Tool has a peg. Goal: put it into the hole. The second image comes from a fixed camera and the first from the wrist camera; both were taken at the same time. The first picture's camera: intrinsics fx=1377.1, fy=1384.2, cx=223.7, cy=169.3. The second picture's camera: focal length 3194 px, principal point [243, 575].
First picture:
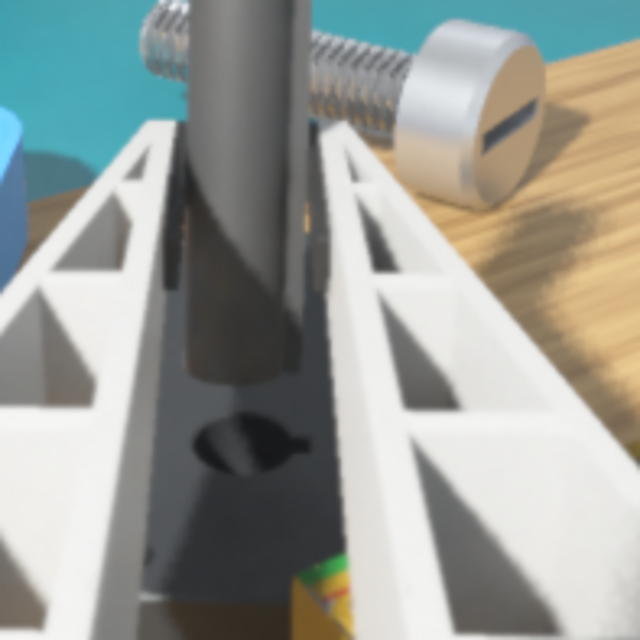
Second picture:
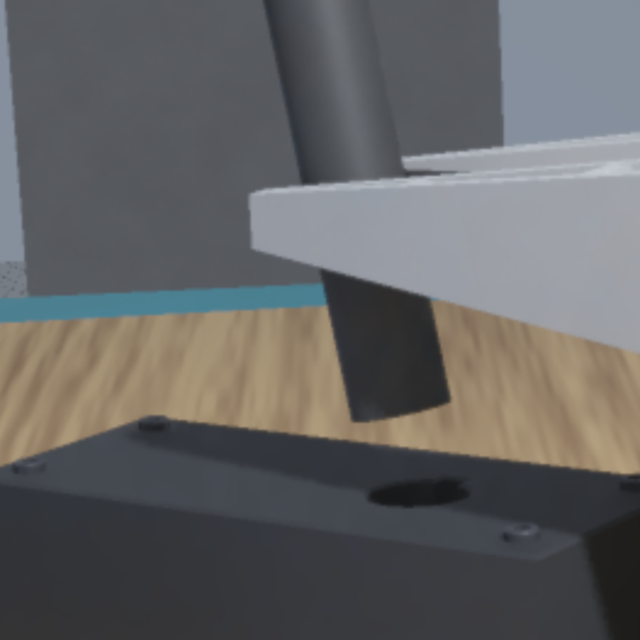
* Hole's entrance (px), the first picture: [243, 441]
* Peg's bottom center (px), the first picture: [234, 367]
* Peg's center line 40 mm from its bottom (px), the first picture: [240, 37]
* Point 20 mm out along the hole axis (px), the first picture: [244, 300]
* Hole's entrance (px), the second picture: [417, 493]
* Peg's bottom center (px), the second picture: [401, 411]
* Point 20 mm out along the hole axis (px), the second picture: [410, 328]
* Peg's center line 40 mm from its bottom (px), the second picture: [331, 75]
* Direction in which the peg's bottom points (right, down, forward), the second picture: [0.21, 0.97, 0.14]
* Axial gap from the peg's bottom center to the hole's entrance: 10.2 mm
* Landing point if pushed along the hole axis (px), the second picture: [405, 494]
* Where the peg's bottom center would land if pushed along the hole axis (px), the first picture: [233, 437]
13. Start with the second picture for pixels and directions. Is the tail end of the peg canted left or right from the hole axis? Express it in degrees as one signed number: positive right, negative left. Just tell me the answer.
-9
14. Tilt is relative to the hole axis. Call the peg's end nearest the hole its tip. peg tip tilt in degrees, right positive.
9
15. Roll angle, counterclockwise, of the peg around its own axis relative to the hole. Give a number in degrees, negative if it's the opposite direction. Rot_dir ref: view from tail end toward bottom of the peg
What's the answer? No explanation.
2
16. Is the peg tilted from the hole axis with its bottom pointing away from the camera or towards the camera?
Towards
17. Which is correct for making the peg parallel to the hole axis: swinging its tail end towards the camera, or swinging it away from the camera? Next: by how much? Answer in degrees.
Towards, 7°
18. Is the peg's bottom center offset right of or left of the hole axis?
Left
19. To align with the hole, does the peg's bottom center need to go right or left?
Right
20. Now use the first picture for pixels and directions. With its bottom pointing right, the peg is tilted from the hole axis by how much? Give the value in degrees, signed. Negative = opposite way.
-1
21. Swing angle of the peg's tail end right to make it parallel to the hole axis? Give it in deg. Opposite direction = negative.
-1
